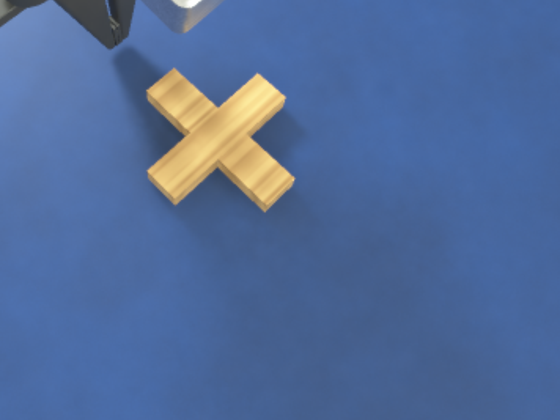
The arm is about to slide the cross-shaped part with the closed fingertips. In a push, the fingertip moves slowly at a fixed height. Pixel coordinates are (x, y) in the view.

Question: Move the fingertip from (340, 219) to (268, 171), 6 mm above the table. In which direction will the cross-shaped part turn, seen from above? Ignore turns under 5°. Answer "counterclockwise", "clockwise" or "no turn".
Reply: no turn
